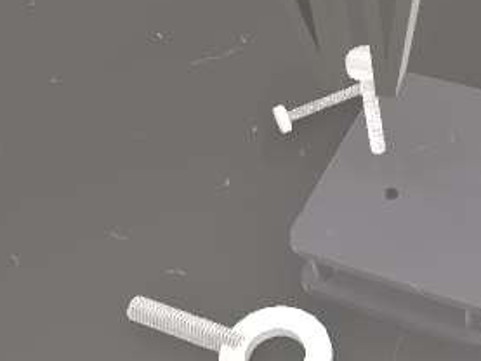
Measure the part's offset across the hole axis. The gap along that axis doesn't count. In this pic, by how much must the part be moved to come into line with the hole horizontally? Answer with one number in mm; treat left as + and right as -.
-2 mm
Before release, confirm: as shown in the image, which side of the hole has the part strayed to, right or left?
Left
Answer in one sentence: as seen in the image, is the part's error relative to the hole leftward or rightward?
Its error is leftward.
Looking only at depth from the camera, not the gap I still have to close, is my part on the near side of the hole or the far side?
It's on the far side.
